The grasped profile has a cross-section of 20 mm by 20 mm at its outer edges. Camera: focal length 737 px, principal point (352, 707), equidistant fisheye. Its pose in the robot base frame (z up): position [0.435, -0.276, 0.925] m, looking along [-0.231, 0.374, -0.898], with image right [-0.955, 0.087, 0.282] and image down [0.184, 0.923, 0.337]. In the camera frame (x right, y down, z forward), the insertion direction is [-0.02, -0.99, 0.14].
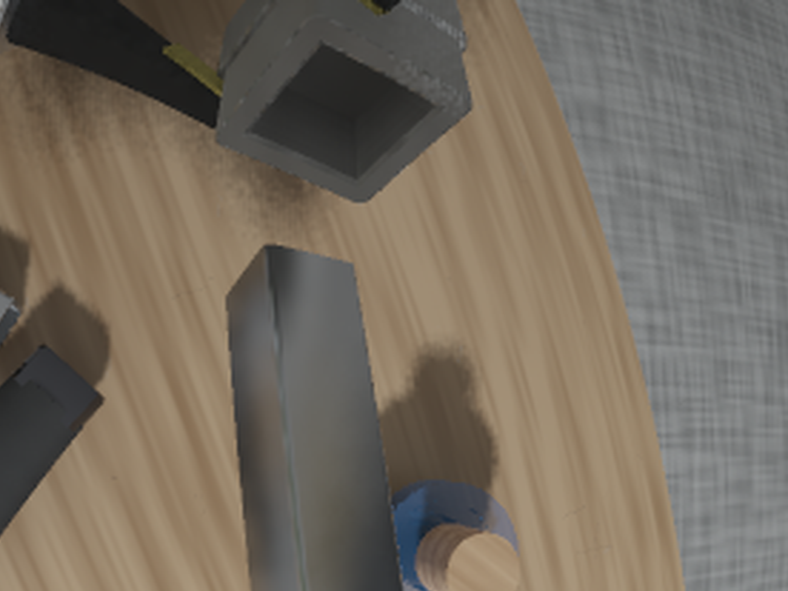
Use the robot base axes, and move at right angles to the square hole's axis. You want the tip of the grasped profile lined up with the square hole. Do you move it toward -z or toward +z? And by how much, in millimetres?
36.6 mm +z
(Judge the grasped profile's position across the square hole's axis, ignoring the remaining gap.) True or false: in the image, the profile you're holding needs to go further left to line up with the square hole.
False
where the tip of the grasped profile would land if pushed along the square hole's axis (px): (288, 273)
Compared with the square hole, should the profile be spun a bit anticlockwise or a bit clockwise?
clockwise
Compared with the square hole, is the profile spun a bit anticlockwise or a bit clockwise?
anticlockwise
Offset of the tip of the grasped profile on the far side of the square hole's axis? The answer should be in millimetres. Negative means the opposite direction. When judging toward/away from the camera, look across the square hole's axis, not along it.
40.4
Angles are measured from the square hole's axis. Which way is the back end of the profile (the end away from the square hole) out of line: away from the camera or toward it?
Away from the camera
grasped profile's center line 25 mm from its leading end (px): (300, 385)
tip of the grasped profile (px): (288, 281)
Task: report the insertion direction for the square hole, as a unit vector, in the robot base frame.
[-0.20, -0.86, -0.46]
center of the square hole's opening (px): (341, 119)
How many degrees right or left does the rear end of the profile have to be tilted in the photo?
6.2° left.
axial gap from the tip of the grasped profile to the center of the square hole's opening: 2.3 mm
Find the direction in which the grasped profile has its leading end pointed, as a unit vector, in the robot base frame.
[-0.08, -0.90, -0.42]
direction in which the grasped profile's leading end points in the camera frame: [-0.12, -0.99, 0.06]
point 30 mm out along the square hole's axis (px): (344, 241)
